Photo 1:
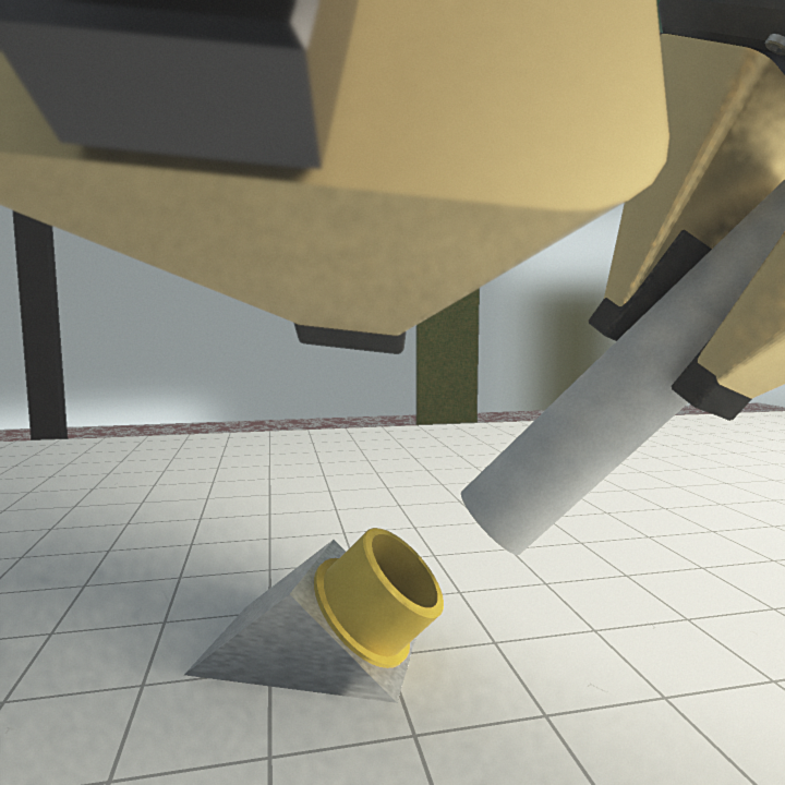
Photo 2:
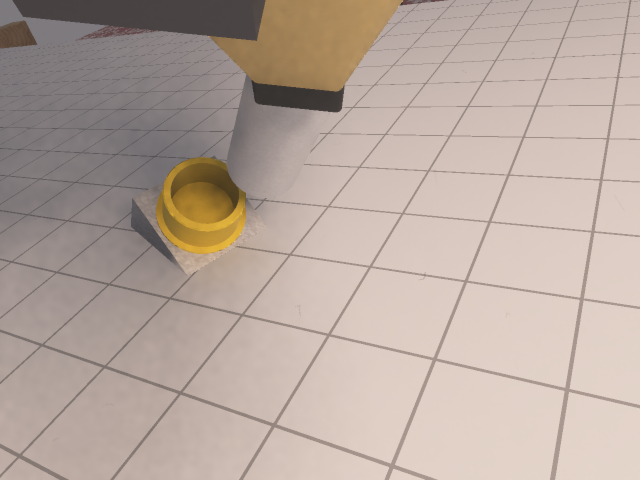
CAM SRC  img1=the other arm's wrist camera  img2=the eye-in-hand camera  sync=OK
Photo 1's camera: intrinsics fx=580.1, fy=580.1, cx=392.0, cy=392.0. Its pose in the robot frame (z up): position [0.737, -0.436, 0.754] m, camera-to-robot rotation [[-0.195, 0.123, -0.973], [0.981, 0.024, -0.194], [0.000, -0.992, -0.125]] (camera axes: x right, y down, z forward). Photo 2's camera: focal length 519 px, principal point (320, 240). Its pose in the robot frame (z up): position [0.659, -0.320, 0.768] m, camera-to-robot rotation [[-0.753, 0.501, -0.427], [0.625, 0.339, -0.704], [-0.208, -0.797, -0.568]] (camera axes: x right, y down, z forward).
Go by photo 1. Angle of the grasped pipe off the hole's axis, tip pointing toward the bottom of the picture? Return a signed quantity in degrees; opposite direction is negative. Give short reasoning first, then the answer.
Tip at (491, 521)
50 mm back along its center line: (648, 374)
If it were straight, that would be at (648, 374)
The difference has a component of 0.0 px toward the top of the picture
At about 4.65 px/mm, that's 0.0 / 4.65 = 0.0 mm
Its tail end leans asin(0.0 / 50) = 0° that way
Answer: 0
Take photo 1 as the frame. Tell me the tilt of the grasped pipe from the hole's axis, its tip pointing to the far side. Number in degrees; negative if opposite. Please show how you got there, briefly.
If it were straight, the grasped pipe would be seen about 75° from end-on
It's seen about 75° from end-on
Its tail end leans 75 - 75 = 0°
Answer: 0
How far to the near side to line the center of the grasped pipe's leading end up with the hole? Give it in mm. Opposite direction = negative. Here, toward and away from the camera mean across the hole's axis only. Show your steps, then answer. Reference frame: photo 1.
Photo 1: tip at (491, 521), hole at (405, 569)
Photo 2: tip at (262, 165), hole at (205, 192)
Let g be the gap along the axis, d the offset away from photo 1's camera, and s the offset downward in photo 1
s ≈ 5.5 mm
In photo 1 it looks 23.0 mm out along the axis: 0.91 g + 0.41 d - 0.01 s = 23.0
In photo 2 it looks 14.2 mm across the axis (right is positive): 0.85 d + 0.52 s = 14.2
Solving: g = 19.3 mm, d = 13.3 mm
Answer: 13.3
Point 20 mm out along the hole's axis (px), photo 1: (465, 512)
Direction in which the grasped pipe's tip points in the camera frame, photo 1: [-0.67, 0.71, 0.22]
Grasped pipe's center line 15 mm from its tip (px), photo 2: (273, 137)
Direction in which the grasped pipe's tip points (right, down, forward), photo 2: [-0.27, 0.35, 0.90]
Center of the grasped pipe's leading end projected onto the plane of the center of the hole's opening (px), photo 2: (252, 195)
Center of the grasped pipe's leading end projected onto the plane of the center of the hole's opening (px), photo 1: (436, 572)
